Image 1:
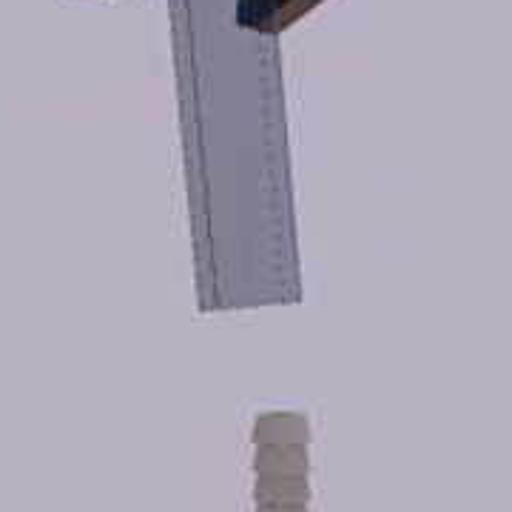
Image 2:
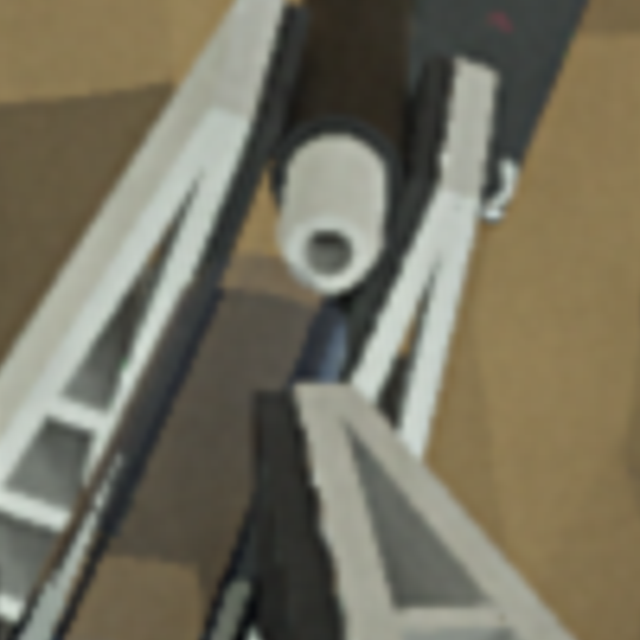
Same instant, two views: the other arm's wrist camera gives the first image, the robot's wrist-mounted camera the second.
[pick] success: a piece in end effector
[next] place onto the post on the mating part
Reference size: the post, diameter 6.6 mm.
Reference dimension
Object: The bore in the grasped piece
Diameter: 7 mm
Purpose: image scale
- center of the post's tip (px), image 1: (281, 412)
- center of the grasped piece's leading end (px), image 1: (250, 307)
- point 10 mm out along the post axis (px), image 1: (281, 316)
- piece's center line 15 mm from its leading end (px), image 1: (236, 157)
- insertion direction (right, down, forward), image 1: [0.00, 0.99, 0.13]
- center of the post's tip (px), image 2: (327, 253)
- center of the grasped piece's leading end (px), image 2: (257, 334)
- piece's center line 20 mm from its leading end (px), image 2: (198, 479)
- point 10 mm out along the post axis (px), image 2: (320, 316)
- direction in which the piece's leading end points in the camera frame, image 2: [0.18, -0.36, 0.91]
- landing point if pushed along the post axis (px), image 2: (268, 264)
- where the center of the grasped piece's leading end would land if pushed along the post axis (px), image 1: (250, 414)

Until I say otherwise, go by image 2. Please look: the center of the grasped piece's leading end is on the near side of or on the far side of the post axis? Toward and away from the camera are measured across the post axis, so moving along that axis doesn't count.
far side

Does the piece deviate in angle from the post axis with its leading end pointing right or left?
right

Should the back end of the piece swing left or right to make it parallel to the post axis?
right
